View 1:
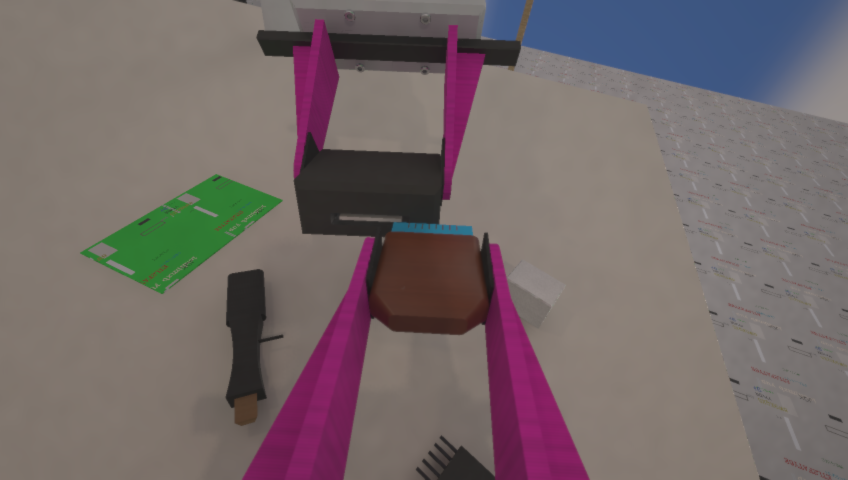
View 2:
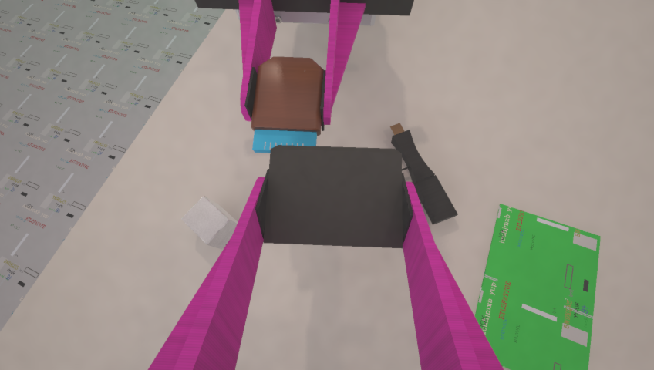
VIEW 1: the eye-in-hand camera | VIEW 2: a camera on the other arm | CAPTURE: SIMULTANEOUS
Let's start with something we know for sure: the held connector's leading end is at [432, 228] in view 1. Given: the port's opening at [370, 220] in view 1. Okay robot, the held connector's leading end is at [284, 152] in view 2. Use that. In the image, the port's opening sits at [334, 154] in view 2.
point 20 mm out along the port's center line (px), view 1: [360, 250]
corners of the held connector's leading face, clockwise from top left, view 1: [393, 221], [472, 225], [470, 236], [393, 232]
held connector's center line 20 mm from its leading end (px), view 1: [430, 261]
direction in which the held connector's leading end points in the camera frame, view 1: [0.04, -0.53, 0.85]
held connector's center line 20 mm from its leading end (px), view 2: [288, 112]
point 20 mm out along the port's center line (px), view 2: [335, 112]
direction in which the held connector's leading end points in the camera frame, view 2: [-0.06, 0.98, -0.20]
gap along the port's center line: 0.0005 m
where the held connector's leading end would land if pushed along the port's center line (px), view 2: [284, 153]
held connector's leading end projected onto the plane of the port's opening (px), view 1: [432, 228]

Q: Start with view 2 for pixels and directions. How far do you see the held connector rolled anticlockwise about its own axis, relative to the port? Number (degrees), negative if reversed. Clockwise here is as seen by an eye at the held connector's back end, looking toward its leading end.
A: 0.0

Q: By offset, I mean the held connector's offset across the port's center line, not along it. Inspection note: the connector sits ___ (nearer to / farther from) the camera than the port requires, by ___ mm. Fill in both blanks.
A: Farther from, 4.6 mm

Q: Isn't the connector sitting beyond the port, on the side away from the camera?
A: Yes

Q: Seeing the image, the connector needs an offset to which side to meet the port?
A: The right

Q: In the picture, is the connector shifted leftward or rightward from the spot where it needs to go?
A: It's shifted leftward.

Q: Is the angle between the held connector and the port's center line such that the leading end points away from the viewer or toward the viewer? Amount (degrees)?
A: 1.6 deg toward

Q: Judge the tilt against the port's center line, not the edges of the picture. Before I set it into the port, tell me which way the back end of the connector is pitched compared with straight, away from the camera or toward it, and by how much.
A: Away from the camera by 1.6°

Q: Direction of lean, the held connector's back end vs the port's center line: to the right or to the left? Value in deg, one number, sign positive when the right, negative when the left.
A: 1.2

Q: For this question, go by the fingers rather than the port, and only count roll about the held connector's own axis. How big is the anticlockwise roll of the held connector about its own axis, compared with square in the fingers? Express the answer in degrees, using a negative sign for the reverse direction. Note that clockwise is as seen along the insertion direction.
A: 0.0
